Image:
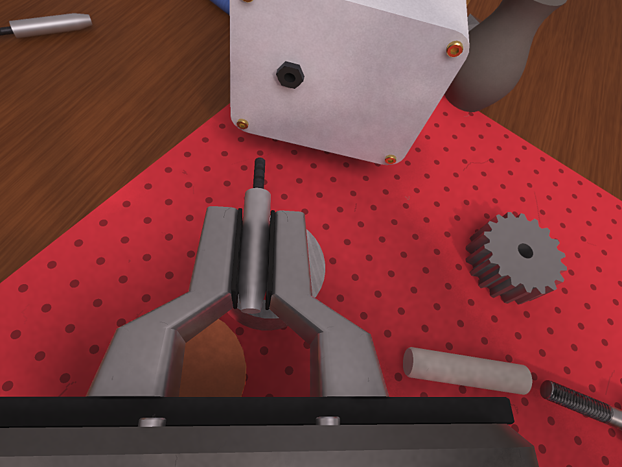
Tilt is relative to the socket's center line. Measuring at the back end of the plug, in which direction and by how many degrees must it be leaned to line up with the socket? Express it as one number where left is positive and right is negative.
+9°
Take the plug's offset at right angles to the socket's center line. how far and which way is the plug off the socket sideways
2.8 mm left
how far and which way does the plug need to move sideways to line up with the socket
2.8 mm right
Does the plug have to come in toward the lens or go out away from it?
in
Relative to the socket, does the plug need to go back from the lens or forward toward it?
Forward toward the lens, 4.9 mm.
